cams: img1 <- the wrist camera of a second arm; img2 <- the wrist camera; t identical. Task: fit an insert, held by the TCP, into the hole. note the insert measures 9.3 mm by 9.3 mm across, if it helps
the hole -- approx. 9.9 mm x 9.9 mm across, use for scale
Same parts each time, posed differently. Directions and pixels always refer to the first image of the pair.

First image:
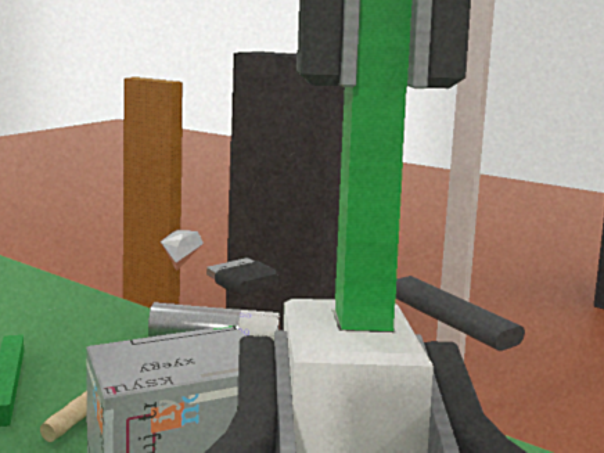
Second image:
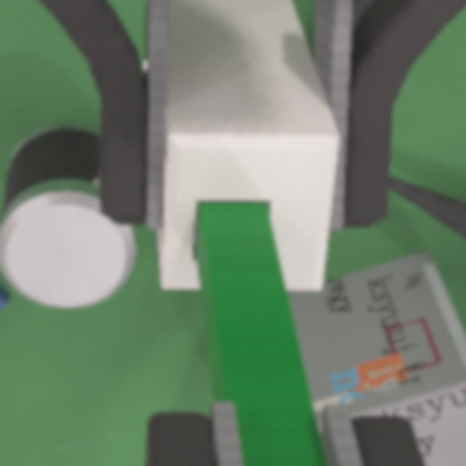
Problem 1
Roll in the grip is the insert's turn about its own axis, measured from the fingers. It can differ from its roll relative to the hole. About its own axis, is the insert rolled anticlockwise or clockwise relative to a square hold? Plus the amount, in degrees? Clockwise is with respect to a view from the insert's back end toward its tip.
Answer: 0.4° anticlockwise
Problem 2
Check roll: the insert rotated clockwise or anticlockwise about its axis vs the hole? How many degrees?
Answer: 0.0°
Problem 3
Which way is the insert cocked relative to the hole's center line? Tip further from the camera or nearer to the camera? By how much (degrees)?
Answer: 0.0°
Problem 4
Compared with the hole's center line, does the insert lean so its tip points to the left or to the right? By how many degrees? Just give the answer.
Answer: 0.1° right
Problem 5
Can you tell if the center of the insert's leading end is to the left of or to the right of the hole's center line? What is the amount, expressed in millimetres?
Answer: 0.1 mm right

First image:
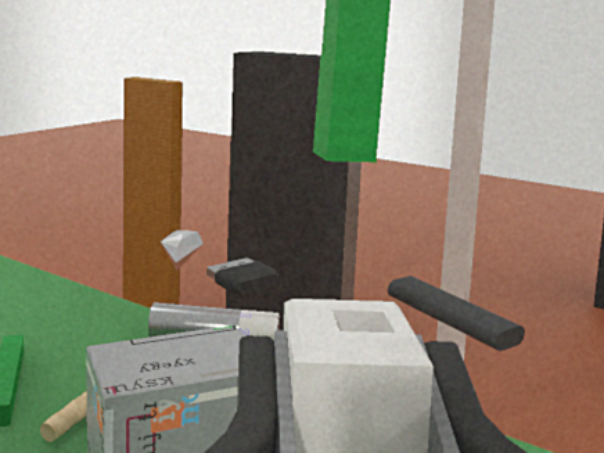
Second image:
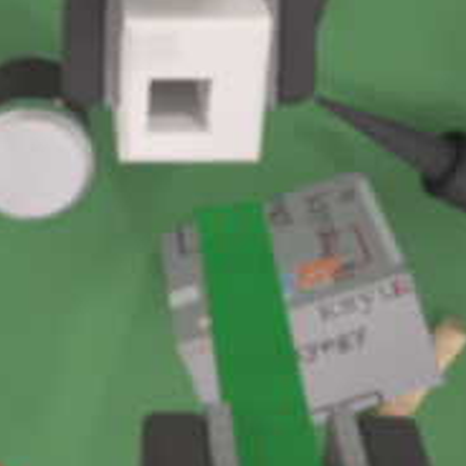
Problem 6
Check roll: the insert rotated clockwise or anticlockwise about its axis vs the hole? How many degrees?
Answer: 9.1° anticlockwise
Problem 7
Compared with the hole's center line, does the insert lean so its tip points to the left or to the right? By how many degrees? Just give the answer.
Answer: 2.1° left
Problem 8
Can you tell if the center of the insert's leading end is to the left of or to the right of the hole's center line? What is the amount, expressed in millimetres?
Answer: 4.9 mm left
